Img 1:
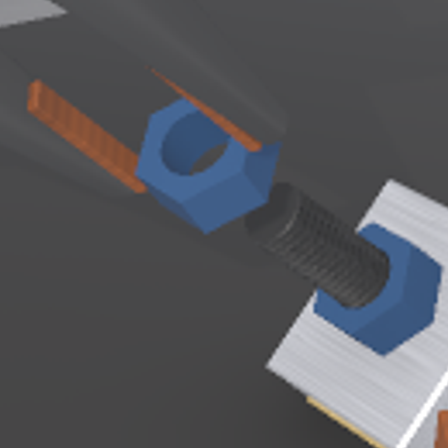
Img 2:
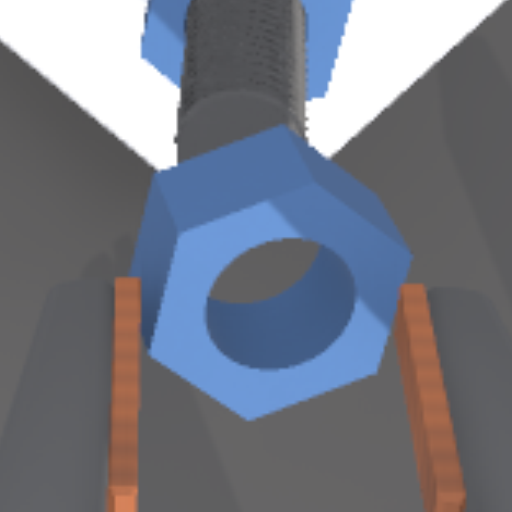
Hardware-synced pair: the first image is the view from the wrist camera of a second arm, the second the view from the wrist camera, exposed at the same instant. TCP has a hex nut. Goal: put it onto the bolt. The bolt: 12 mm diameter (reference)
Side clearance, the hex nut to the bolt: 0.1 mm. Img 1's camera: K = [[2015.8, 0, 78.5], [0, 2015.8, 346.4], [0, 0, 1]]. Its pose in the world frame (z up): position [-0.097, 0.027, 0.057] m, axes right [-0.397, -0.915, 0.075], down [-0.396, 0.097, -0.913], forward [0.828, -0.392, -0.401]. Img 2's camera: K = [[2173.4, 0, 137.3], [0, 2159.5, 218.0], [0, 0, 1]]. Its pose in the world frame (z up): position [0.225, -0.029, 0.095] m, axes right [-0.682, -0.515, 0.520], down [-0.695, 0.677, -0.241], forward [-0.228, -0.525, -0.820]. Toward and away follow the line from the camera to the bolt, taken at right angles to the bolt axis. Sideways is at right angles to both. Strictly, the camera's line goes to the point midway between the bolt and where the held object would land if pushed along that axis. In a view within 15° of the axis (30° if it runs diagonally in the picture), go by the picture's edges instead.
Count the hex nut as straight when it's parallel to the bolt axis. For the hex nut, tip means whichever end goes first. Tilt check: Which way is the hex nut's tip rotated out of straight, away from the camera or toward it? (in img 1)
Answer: The tip is rotated 10° away from the camera.

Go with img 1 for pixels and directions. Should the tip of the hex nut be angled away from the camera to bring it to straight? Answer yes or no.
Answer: no

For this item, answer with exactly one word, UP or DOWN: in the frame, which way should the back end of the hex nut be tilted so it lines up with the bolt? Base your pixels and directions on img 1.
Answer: DOWN

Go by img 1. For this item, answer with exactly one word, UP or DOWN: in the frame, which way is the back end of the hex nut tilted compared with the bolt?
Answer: UP

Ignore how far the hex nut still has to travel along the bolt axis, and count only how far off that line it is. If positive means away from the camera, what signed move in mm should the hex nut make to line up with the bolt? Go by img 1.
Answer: +1.4 mm

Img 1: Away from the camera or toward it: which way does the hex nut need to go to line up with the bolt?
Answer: away

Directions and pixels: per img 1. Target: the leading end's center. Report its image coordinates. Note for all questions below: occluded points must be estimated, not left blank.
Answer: (221, 175)

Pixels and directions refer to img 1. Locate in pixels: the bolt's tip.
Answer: (270, 212)

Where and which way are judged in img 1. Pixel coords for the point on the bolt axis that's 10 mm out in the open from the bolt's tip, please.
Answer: (233, 185)

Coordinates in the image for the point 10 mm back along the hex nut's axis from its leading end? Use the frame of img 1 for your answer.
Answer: (195, 143)

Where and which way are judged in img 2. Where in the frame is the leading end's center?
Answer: (250, 240)

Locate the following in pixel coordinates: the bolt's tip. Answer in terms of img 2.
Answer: (240, 150)

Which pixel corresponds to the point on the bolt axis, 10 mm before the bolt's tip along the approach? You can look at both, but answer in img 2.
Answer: (238, 205)

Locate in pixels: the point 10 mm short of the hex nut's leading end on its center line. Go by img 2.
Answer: (280, 303)

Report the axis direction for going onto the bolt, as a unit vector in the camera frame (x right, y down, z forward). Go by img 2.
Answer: [0.06, -0.49, 0.87]

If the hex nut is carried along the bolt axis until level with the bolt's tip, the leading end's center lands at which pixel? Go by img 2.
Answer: (252, 158)

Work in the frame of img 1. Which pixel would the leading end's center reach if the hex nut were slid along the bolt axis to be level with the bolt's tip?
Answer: (275, 214)

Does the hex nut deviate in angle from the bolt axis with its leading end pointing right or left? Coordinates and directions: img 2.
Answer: left

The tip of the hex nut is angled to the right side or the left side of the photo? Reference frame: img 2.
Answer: It is angled to the left side.
